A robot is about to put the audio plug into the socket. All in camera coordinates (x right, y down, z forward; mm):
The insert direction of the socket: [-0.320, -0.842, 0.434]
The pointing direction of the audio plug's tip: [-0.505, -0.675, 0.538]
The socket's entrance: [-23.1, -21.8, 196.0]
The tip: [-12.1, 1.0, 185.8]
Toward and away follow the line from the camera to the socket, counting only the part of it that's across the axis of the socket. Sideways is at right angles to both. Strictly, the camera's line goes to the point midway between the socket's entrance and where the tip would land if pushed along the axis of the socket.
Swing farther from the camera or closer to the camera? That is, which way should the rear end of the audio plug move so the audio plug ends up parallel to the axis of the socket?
Farther
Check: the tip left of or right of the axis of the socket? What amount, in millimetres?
Right, 2.3 mm
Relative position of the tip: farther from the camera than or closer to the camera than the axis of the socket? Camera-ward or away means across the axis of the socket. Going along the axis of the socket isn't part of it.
Farther
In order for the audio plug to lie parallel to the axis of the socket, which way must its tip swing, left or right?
Right
